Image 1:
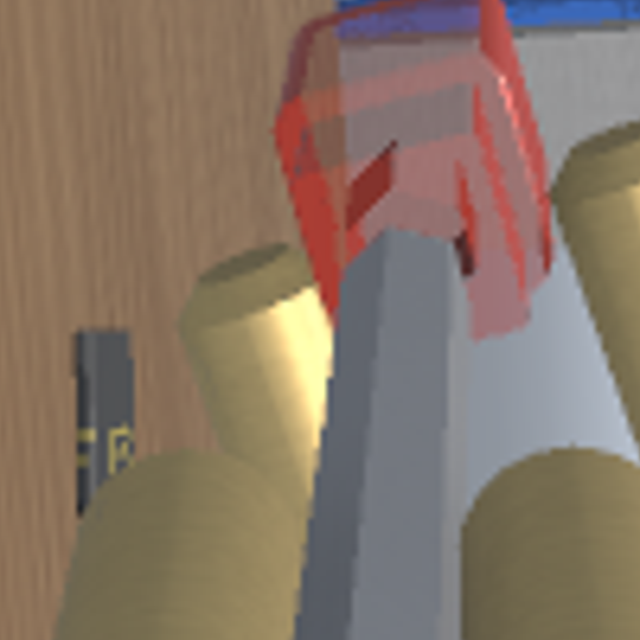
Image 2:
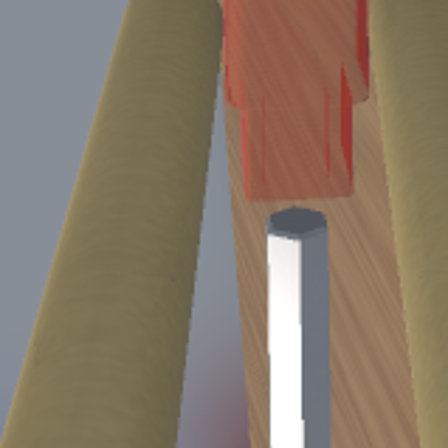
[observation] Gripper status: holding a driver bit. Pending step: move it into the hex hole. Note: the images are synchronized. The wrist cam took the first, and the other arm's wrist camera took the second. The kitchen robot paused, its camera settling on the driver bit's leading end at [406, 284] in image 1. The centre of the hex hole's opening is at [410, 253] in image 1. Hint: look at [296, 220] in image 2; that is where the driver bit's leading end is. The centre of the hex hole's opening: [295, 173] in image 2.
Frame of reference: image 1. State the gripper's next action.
It's lined up and straight, so push it straight in.
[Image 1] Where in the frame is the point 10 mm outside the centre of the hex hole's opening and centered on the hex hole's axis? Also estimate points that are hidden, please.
[405, 327]
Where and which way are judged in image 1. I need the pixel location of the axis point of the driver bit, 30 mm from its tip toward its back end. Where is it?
[386, 556]
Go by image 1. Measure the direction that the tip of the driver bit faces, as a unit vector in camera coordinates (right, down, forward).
[0.01, -0.14, 0.99]
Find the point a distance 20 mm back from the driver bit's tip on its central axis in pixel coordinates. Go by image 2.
[300, 432]
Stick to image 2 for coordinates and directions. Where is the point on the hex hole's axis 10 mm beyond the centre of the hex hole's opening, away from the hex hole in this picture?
[296, 280]
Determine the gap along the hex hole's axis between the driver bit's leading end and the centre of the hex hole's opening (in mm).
4.4 mm
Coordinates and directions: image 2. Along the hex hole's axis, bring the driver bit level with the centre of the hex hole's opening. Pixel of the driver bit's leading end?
[296, 172]
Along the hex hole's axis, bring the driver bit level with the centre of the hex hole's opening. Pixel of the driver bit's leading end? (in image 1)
[408, 252]
